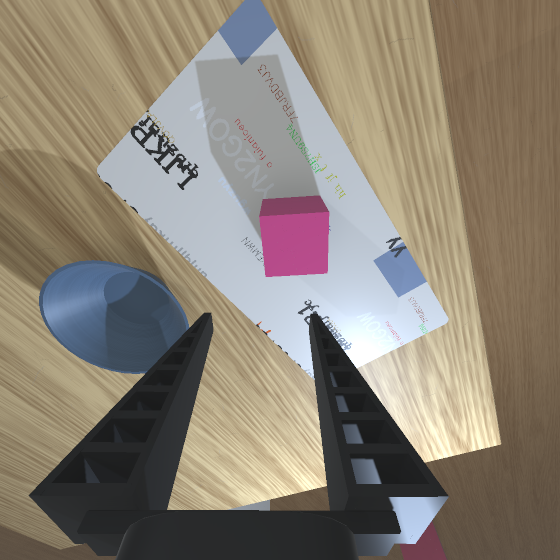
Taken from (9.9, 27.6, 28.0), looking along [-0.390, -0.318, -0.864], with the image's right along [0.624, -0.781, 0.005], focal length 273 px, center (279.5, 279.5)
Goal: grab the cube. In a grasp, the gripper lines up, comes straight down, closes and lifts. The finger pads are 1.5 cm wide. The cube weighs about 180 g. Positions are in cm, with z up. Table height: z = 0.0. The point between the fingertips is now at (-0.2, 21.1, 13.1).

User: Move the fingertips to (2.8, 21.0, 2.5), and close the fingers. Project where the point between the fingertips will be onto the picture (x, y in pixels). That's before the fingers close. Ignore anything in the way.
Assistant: (286, 235)

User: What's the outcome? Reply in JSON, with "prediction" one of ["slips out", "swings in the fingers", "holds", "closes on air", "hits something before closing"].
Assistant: {"prediction": "hits something before closing"}

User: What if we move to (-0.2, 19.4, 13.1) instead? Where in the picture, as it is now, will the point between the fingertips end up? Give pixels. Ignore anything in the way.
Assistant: (280, 333)

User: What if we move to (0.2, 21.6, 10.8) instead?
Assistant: (260, 295)

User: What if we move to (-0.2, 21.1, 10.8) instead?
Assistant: (263, 302)

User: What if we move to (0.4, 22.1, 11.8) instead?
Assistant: (255, 296)
